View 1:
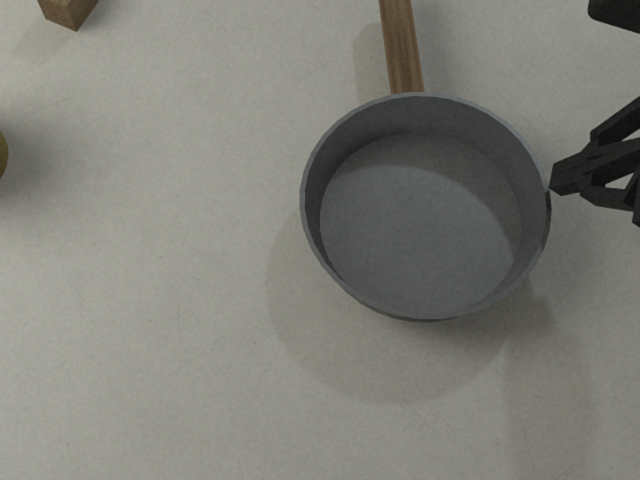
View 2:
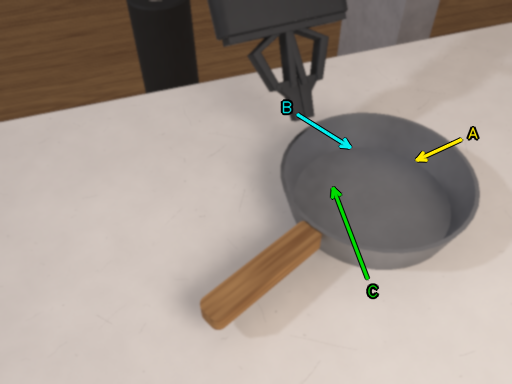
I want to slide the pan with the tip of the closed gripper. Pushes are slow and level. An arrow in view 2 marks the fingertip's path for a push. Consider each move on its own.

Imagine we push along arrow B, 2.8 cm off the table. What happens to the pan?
It slides, and turns clockwise by about 10° (seen from above).

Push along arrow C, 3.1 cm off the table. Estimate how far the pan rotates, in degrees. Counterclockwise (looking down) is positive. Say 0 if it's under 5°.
-25
